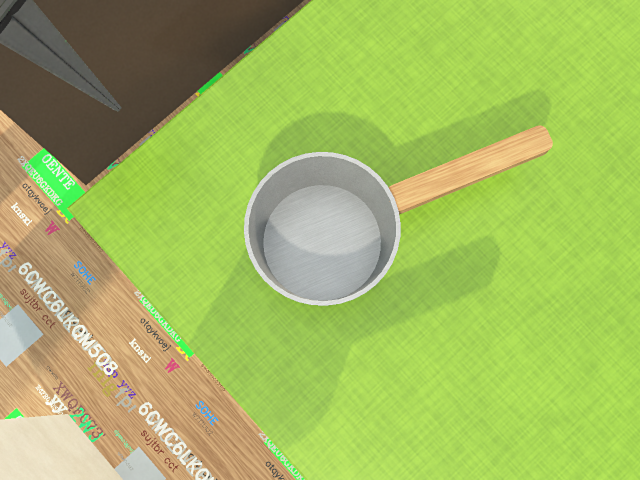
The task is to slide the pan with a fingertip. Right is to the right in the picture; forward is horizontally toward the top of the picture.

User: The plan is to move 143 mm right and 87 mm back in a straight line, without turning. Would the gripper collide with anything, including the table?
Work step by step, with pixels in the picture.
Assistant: Path of the gripper's tip: [118, 109] to [310, 224]
Height above the table: 119 mm to 119 mm
Nothing is in the way.
Answer: No
